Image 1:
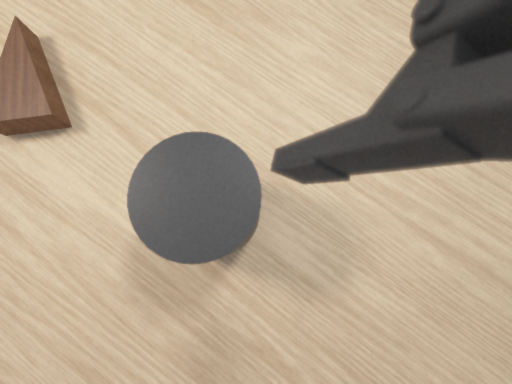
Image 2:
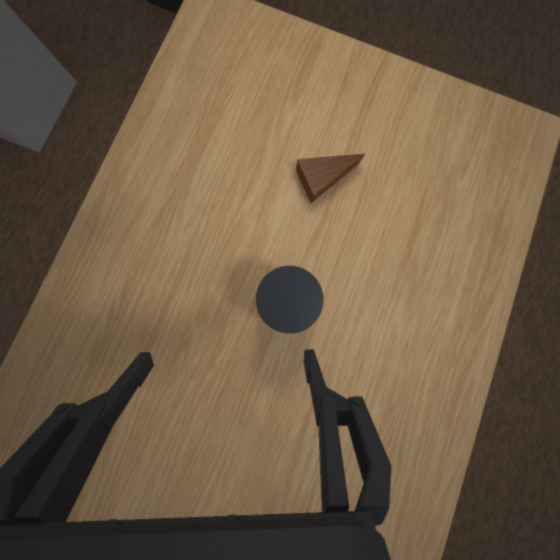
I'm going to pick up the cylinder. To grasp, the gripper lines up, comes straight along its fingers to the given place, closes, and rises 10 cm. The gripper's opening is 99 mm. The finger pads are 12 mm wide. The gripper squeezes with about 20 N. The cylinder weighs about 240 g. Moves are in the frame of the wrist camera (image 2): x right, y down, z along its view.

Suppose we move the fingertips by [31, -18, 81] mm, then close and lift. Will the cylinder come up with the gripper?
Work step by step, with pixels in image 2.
Open fingertips: [228, 312] and [325, 311]
Their height above the table: 64 mm
Way in: clear.
The fingers overlap it by 24 mm from their tips.
Width at the pads: 61 mm
Once gripped, the pads press on it about 20° from head-on.
Weight: about 240 g
Center of mass: [287, 299]
The pads can hold that.
Answer: Yes.
